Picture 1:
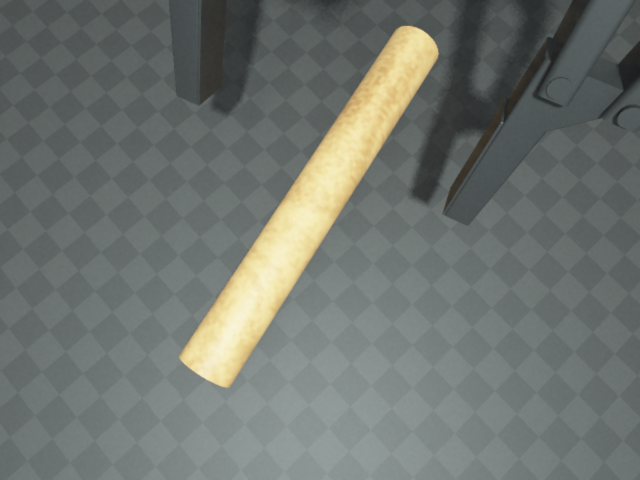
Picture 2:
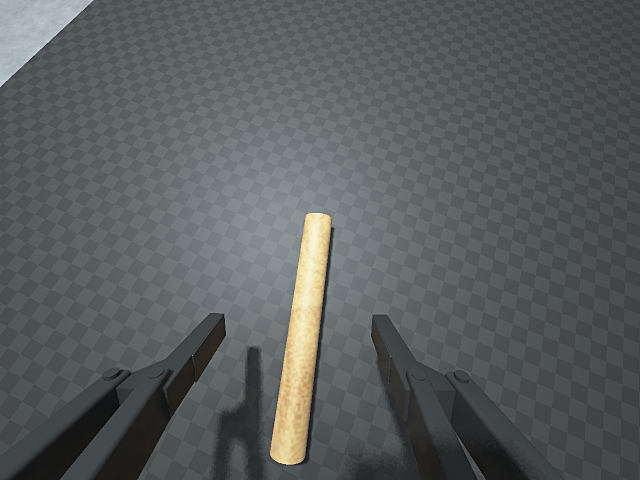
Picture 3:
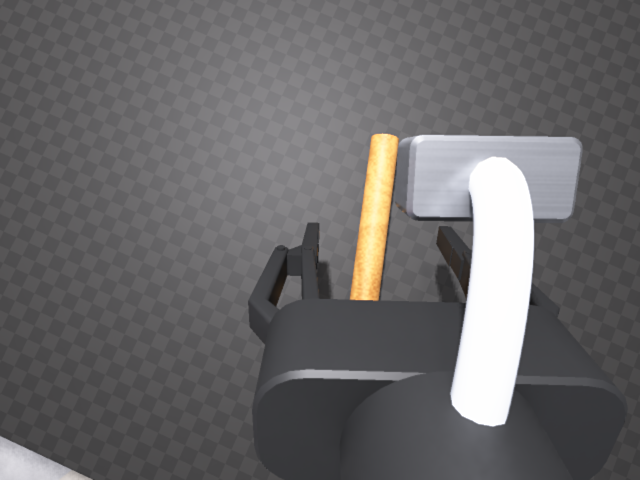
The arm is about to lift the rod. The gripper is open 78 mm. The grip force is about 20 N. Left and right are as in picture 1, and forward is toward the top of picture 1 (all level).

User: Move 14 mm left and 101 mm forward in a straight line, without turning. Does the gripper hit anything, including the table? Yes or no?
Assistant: No
